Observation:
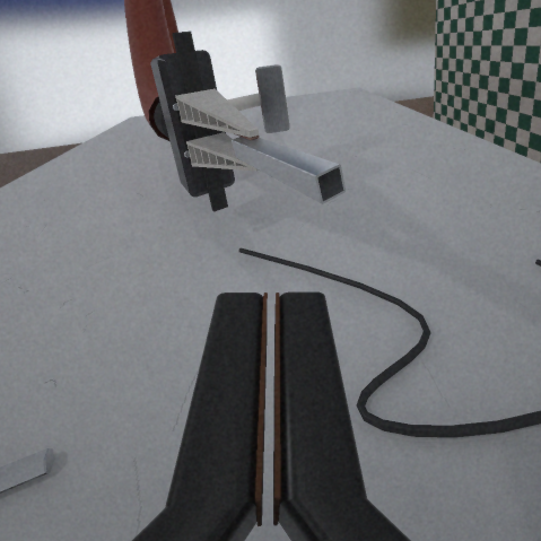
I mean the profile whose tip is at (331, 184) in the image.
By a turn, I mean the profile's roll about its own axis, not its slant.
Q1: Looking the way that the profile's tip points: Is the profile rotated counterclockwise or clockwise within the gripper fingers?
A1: Clockwise
